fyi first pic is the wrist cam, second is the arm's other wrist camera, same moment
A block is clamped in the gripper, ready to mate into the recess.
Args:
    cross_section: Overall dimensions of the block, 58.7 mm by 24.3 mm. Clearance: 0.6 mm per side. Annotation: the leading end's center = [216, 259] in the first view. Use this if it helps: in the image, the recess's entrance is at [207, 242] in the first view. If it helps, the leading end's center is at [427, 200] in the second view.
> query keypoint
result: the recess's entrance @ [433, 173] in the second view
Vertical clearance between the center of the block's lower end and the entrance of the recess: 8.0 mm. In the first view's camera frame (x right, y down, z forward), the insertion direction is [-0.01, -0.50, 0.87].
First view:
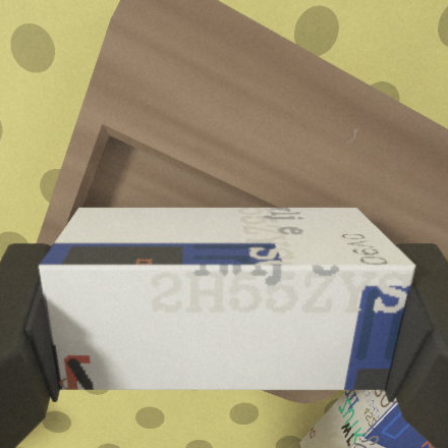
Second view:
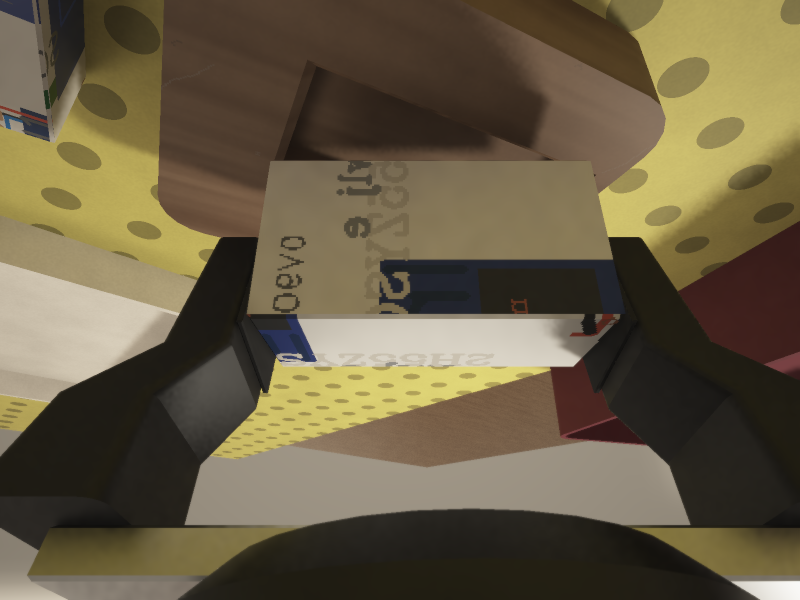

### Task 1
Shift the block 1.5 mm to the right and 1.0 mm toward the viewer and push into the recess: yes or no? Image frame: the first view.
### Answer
No. That move goes the wrong way. Twist the block 25 degrees clockwise, as seen from its back end. Shift the block 1.5 mm to the left and 1.0 mm toward the viewer. Then push it straight in.
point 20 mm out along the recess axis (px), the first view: [211, 280]
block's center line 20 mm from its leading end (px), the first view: [221, 300]
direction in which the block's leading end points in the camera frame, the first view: [0.00, -0.47, 0.88]
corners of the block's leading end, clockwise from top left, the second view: [274, 160], [586, 160], [550, 232], [298, 232]
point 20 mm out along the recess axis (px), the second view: [436, 250]
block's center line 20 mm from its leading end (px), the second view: [429, 285]
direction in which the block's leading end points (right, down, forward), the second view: [0.00, -0.90, 0.44]
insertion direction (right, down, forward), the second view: [0.01, -0.88, 0.47]
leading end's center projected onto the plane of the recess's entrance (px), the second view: [426, 170]
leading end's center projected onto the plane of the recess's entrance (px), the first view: [214, 245]
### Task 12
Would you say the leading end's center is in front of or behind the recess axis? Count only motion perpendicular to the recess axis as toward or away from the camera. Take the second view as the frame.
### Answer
in front
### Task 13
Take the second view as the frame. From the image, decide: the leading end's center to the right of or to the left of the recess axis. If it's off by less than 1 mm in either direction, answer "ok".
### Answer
left
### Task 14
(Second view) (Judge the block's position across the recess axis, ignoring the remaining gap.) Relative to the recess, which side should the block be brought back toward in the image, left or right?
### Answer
Right
